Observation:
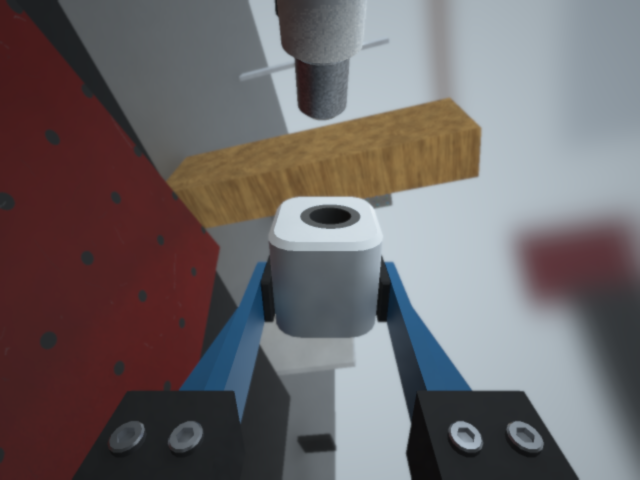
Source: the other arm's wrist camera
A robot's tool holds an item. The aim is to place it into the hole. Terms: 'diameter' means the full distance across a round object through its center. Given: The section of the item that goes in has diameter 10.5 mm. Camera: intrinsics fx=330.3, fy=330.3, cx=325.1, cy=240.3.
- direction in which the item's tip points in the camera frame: [-0.01, 0.55, 0.83]

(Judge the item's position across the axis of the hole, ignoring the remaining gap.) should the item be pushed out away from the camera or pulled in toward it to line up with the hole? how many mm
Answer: pushed out away from the camera, 4 mm

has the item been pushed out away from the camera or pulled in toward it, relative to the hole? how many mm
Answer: pulled in toward the camera, 4 mm
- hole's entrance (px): [330, 215]
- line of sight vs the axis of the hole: 66°

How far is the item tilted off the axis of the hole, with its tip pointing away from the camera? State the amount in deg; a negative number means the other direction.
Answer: 28
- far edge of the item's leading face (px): [322, 99]
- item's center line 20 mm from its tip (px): [322, 3]
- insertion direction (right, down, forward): [0.00, 0.88, 0.47]
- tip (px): [322, 110]
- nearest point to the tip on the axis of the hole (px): [331, 107]
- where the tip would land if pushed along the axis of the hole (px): [322, 221]
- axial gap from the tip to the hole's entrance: 27 mm
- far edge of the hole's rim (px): [330, 207]

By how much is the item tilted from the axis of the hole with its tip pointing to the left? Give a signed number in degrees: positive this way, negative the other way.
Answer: 1
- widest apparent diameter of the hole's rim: 42 px
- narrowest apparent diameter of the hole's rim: 17 px
